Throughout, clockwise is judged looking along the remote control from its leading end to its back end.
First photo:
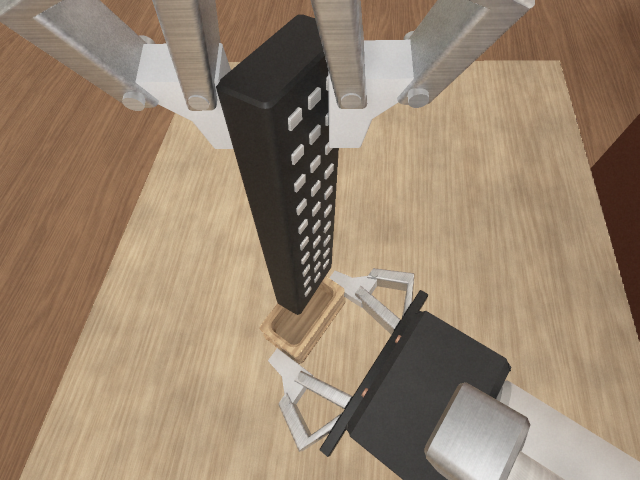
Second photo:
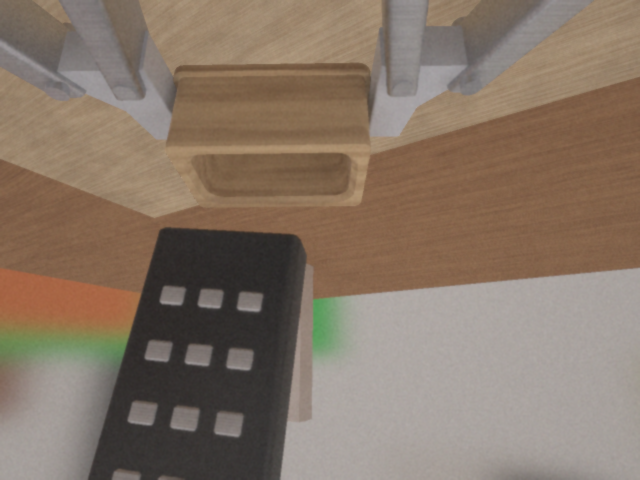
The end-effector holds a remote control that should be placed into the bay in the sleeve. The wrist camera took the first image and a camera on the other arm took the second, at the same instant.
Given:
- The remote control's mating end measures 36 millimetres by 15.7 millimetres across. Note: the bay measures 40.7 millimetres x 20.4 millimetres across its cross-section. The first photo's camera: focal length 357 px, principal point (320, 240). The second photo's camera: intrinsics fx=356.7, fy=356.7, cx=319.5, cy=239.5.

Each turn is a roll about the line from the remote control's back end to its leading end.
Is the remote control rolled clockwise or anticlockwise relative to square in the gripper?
anticlockwise
